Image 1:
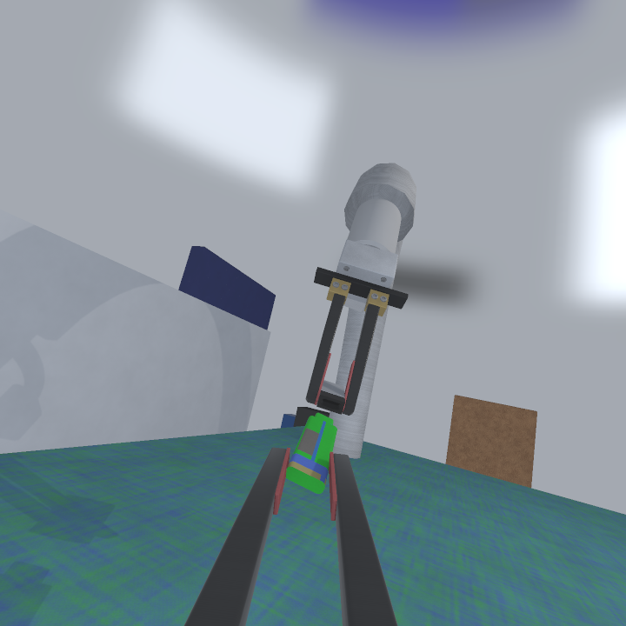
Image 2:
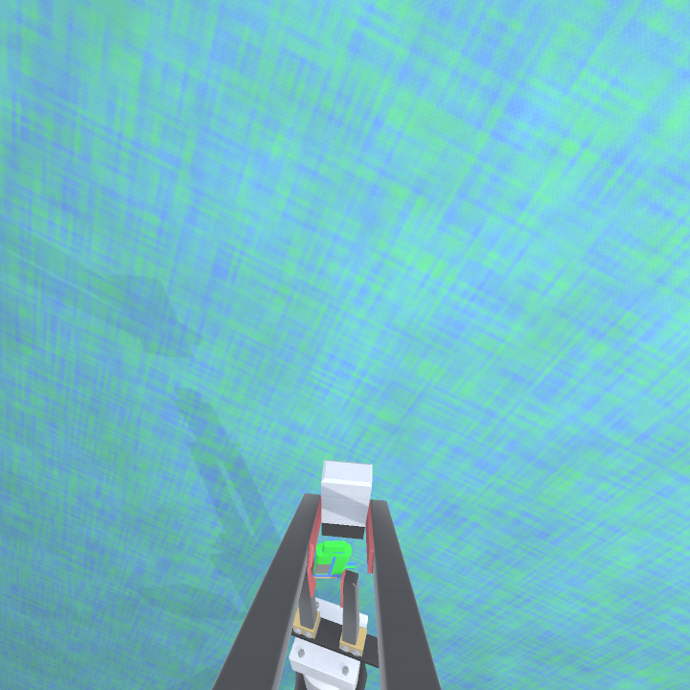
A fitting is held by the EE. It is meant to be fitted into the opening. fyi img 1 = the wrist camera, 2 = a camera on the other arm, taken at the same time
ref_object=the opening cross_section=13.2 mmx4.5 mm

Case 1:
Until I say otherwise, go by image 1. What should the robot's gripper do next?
Swing the fitting's back end 5° right and 6° closer to the camera, pivoting on its leading end. Roll it 6° counterclockwise, as seen from its back end. Move the fitting 3.2 mm right and 1.2 mm closer to the camera. Then slide it straight in.
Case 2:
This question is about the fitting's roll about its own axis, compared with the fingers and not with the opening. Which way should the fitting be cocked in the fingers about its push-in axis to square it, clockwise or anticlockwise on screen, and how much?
anticlockwise, 18°
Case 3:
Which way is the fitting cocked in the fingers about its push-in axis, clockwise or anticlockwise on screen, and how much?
clockwise, 18°
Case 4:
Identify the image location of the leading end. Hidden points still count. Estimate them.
(324, 417)
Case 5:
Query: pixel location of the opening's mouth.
(330, 404)
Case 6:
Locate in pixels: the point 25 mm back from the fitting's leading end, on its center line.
(318, 438)
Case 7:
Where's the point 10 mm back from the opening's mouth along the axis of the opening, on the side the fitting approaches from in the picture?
(330, 409)
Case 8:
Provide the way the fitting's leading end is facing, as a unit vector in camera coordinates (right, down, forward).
[0.17, -0.12, 0.98]
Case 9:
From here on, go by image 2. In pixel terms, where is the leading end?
(335, 544)
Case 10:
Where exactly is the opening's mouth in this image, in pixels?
(343, 527)
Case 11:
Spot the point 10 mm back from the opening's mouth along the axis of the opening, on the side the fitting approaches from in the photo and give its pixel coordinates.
(342, 536)
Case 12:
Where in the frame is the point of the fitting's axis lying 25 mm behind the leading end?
(331, 557)
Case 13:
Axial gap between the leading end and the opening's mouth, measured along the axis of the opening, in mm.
23.4 mm
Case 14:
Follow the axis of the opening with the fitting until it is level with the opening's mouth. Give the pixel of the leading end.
(336, 522)
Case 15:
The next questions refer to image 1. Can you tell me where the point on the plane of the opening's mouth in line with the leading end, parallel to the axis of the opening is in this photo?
(325, 406)
